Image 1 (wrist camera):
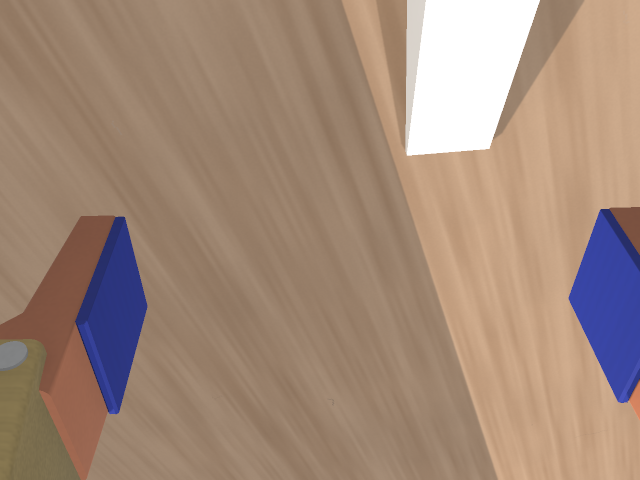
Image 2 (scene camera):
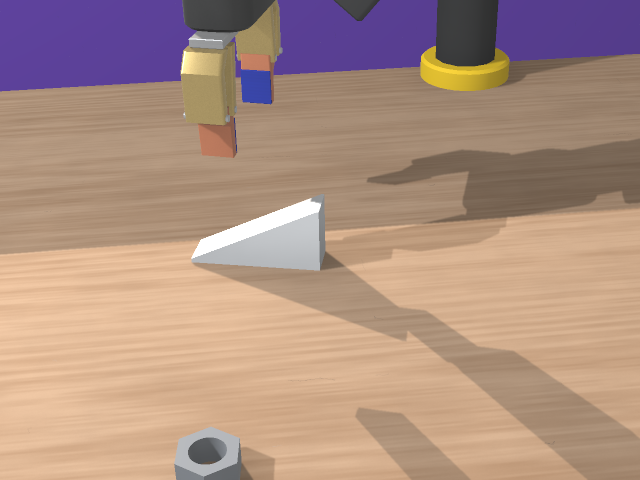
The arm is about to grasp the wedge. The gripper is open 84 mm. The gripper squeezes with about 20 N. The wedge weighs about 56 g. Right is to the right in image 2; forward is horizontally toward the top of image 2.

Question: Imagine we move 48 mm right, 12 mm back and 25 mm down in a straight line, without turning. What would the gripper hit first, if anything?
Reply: Nothing
